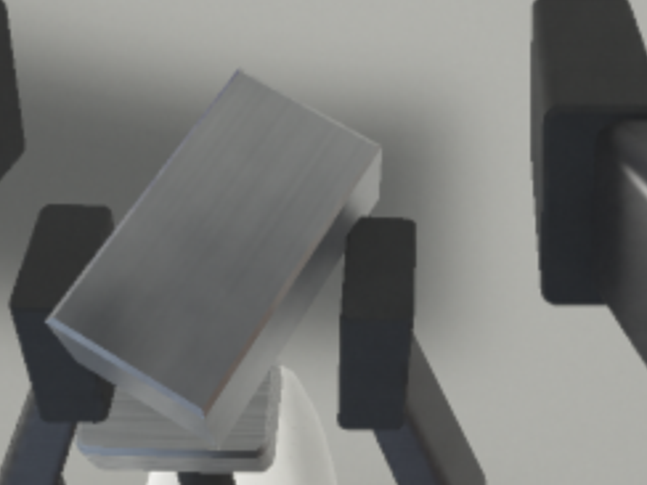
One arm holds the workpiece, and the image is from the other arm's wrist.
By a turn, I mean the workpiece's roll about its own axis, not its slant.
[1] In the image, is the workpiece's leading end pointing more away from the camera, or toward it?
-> Toward
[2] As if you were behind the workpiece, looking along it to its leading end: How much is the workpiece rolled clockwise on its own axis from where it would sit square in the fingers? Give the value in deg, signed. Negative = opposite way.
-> -28
